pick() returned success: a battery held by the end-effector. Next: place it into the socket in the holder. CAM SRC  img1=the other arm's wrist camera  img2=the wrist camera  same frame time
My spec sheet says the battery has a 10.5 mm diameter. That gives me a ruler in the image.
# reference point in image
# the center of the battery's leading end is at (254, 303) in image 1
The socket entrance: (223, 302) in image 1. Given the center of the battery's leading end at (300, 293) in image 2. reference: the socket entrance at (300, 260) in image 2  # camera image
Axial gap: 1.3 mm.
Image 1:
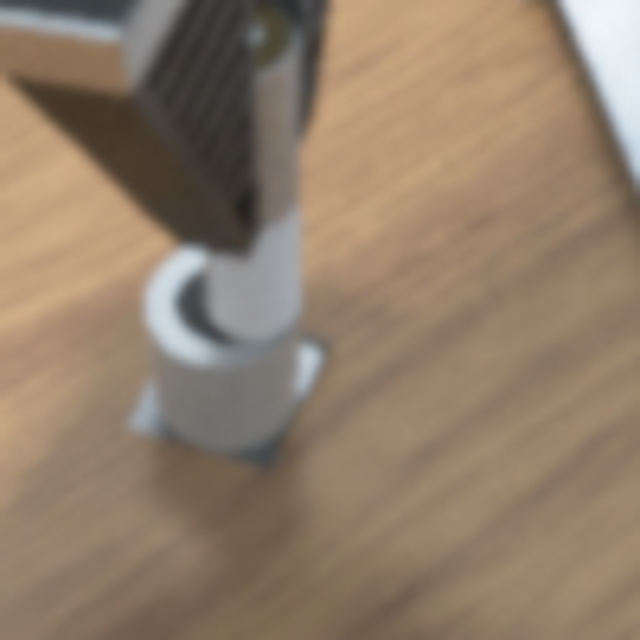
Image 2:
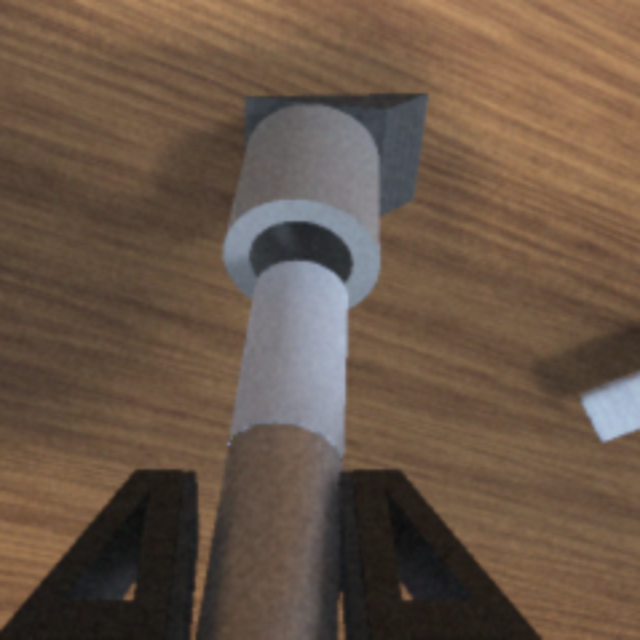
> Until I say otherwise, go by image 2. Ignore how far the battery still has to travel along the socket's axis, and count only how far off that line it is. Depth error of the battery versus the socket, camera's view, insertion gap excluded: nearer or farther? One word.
farther
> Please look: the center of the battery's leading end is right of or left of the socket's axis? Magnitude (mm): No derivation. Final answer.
right, 0.4 mm
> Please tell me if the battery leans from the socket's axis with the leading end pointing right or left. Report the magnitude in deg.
0°
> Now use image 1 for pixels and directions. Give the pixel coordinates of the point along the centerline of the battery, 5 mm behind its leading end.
(253, 277)
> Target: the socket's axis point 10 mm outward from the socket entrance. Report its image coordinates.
(221, 250)
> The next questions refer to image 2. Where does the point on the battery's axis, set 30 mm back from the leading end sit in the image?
(272, 585)
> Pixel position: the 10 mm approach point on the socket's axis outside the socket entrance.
(292, 334)
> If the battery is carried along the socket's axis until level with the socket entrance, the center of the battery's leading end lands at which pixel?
(301, 285)
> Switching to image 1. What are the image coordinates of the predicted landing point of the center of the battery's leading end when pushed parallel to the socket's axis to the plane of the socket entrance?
(254, 309)
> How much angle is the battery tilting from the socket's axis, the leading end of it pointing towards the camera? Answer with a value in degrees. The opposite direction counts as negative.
1
